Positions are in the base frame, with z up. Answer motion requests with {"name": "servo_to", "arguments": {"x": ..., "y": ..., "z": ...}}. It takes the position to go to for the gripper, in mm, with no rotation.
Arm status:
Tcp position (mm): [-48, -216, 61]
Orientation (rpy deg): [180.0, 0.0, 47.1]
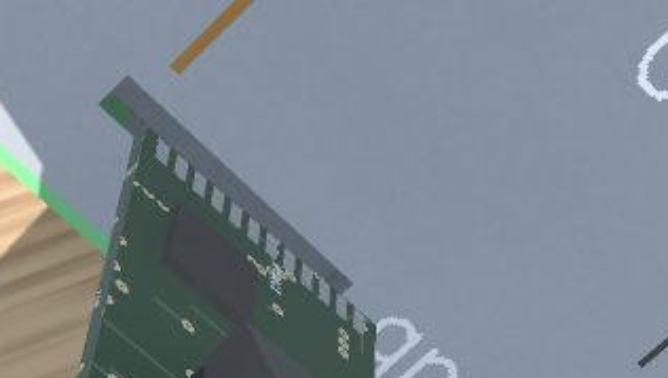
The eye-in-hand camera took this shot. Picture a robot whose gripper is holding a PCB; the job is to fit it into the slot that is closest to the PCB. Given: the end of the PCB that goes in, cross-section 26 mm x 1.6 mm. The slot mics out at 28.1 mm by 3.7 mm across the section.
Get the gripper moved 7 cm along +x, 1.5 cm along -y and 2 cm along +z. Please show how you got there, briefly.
Now at [-48, -216, 61]
Move by [70, -15, 20]
x: -48 + 70 = 22
y: -216 - 15 = -231
z: 61 + 20 = 81
Answer: {"name": "servo_to", "arguments": {"x": 22, "y": -231, "z": 81}}
